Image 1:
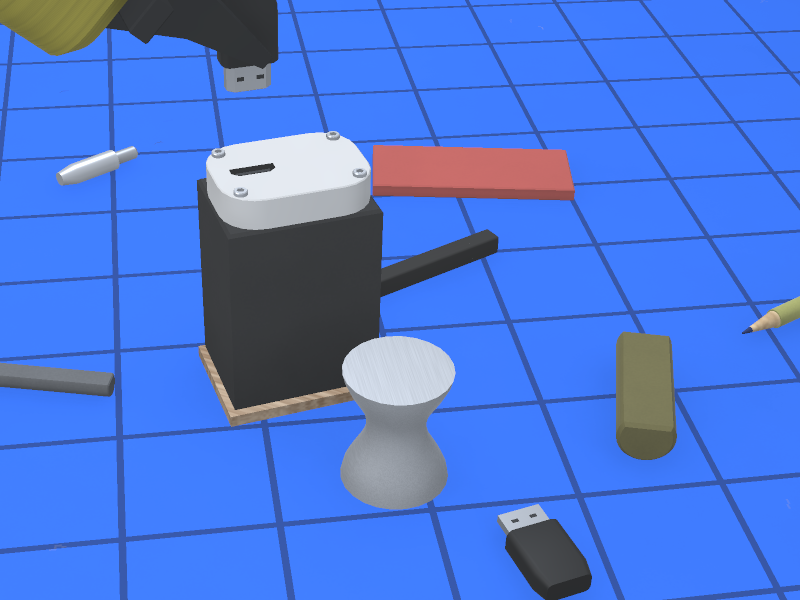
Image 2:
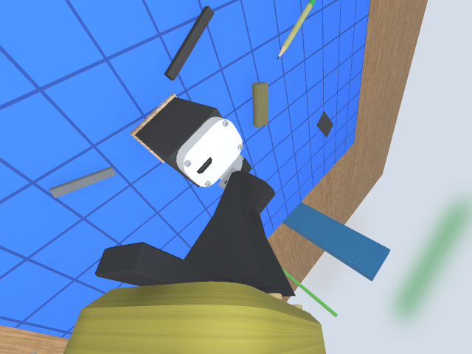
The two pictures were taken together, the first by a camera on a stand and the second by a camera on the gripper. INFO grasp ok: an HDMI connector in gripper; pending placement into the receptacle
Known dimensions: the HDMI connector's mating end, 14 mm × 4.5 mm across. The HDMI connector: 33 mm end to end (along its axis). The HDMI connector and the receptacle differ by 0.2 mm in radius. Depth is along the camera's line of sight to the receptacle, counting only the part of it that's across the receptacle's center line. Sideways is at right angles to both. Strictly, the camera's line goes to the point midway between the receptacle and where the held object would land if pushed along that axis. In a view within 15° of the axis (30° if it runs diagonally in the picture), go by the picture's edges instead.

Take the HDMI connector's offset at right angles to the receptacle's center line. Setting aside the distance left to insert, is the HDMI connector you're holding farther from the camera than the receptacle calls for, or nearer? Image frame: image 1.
Farther
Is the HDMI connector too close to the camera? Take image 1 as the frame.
No.
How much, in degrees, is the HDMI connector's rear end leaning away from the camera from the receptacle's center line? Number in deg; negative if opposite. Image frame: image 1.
0.0
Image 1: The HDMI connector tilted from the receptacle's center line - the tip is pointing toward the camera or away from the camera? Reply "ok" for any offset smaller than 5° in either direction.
ok
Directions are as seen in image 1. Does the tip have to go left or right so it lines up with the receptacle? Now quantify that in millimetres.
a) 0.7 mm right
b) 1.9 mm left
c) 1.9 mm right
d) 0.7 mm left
a
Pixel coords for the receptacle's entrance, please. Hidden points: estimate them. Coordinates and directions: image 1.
[253, 170]
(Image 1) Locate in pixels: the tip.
[248, 87]
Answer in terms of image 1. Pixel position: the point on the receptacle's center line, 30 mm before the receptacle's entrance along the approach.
[250, 83]
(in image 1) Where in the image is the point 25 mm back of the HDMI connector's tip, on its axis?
[246, 10]
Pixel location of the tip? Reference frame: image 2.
[226, 177]
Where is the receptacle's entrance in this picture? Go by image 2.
[205, 166]
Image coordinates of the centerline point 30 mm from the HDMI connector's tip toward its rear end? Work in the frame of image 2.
[261, 198]
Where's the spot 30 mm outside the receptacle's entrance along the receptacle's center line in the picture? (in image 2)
[231, 182]
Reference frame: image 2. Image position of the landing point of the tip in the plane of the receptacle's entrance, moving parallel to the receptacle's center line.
[203, 163]
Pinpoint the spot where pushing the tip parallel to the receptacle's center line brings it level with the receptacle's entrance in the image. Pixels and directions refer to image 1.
[250, 165]
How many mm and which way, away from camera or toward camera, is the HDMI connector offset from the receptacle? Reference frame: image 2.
3.0 mm toward the camera.
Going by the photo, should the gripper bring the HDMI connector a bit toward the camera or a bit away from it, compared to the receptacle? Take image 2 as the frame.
A bit away from the camera, 3.0 mm.
